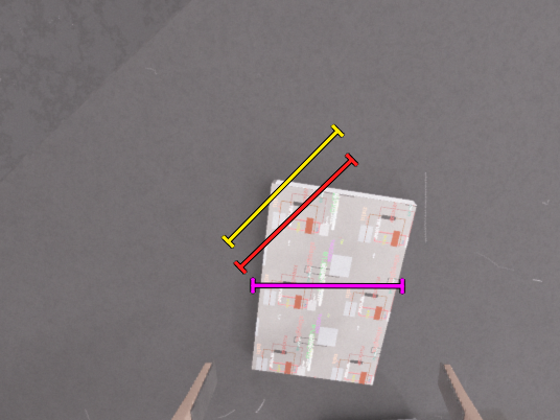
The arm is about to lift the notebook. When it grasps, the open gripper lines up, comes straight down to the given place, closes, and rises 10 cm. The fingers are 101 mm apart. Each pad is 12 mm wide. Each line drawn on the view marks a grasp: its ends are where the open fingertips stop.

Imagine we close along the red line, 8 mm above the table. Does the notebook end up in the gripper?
No.
